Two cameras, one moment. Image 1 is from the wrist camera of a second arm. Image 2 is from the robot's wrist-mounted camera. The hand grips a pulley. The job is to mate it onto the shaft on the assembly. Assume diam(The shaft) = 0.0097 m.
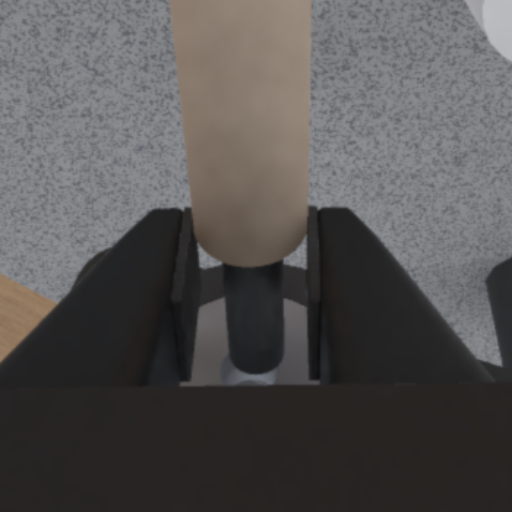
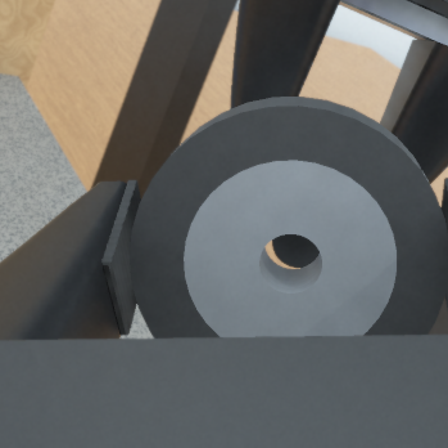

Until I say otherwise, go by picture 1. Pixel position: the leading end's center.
[249, 369]

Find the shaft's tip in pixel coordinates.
[256, 351]

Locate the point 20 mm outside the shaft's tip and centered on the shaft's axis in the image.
[259, 415]

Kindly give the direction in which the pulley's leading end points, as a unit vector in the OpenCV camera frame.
[0.01, -0.77, -0.64]

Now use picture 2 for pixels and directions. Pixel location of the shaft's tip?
[298, 242]

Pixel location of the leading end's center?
[293, 241]

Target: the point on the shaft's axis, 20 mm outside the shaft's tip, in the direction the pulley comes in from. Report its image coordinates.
[294, 287]

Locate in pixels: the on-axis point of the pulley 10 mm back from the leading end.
[291, 262]

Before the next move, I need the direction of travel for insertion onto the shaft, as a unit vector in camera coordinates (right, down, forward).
[-0.03, -0.19, 0.98]

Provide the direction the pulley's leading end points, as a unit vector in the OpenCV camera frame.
[-0.03, -0.19, 0.98]

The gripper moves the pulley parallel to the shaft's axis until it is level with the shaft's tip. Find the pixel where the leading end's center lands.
[294, 234]

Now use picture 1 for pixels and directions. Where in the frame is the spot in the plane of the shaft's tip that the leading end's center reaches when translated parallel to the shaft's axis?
[248, 356]

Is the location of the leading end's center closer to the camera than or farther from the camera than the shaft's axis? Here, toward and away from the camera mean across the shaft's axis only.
Closer

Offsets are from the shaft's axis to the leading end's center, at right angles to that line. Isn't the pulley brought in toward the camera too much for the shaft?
Yes

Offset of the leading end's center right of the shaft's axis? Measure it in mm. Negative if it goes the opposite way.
-1

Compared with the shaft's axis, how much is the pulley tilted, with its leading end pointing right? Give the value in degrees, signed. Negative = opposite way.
0

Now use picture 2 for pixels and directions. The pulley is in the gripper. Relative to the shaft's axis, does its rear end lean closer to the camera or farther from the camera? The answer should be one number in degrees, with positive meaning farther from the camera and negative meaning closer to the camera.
0
